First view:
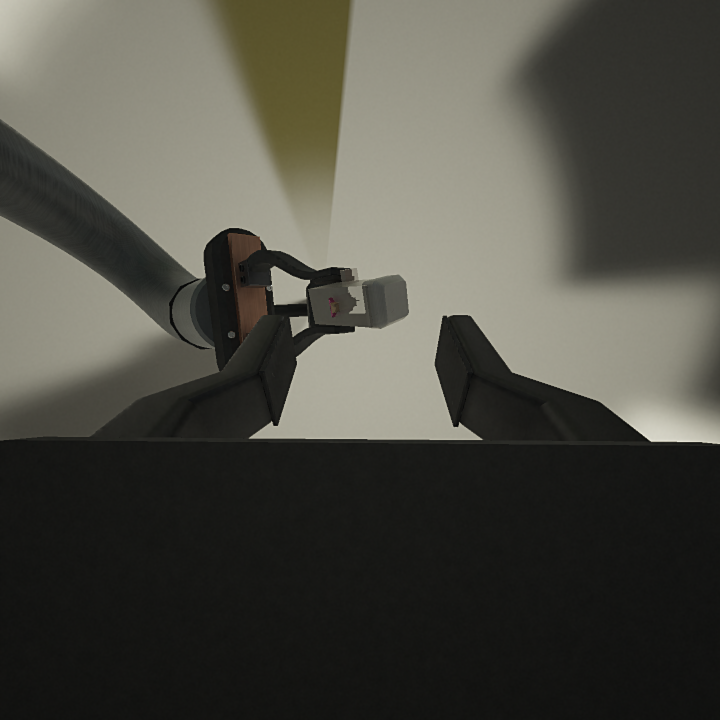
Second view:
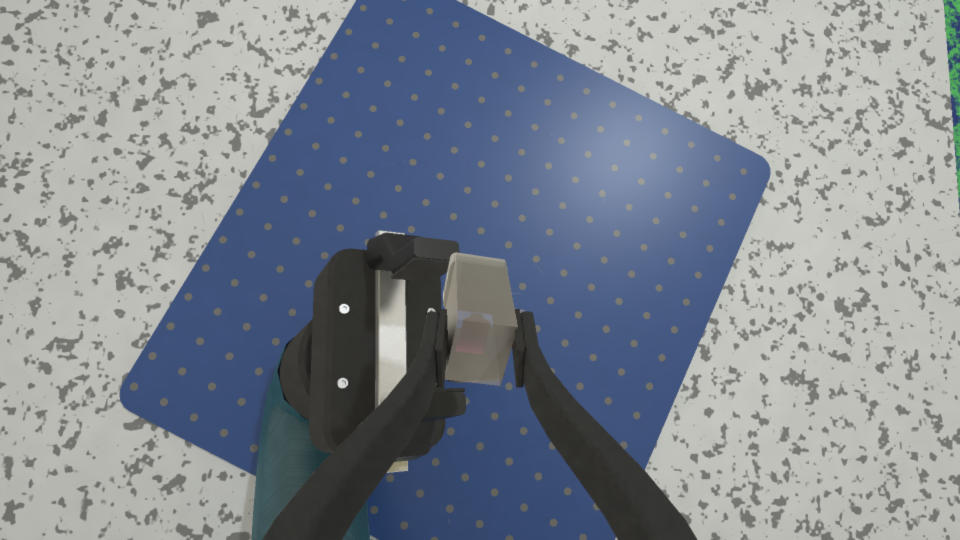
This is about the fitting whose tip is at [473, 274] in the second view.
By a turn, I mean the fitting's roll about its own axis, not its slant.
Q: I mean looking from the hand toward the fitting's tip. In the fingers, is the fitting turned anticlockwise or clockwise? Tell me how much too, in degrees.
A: clockwise, 11 deg
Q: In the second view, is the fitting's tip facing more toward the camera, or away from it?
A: away
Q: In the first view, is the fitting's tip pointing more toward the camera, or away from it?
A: toward
